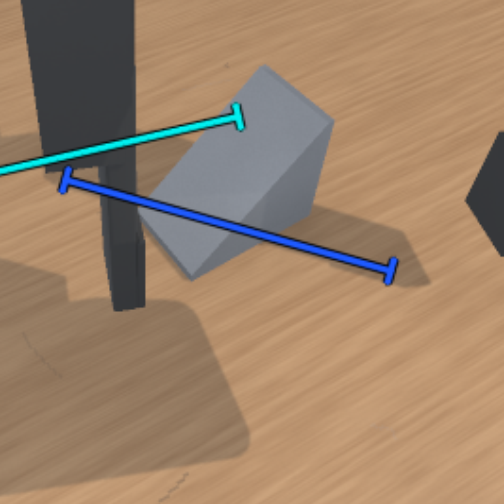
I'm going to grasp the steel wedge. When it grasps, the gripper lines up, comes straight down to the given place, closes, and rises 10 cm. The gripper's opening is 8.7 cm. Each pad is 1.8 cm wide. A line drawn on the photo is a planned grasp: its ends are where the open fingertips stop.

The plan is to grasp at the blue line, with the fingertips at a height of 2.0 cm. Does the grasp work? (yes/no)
no
